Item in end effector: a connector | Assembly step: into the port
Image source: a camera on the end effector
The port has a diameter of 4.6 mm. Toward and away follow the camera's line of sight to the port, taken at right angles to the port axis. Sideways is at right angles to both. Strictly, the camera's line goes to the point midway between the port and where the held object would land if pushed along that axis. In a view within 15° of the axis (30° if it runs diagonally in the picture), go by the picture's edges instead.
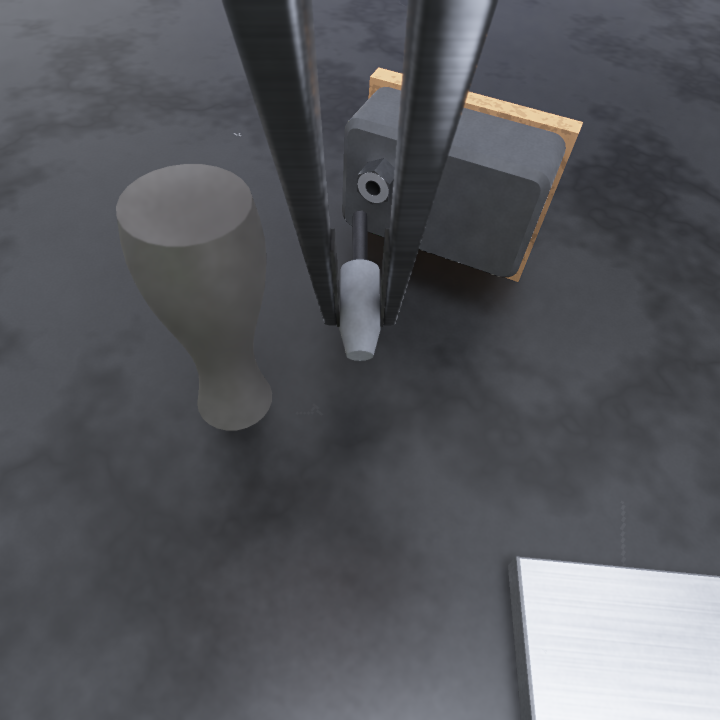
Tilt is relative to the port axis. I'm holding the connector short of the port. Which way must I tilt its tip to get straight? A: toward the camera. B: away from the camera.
B
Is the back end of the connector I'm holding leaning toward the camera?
No.
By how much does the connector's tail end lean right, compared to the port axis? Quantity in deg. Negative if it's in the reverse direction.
+29
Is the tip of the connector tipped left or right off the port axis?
left
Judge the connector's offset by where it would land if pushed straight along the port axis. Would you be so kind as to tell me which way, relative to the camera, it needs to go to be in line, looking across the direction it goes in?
Toward the camera
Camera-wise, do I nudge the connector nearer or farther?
nearer
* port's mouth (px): (372, 188)
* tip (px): (360, 213)
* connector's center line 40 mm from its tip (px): (360, 346)
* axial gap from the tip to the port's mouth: 6 mm
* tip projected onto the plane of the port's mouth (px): (368, 201)
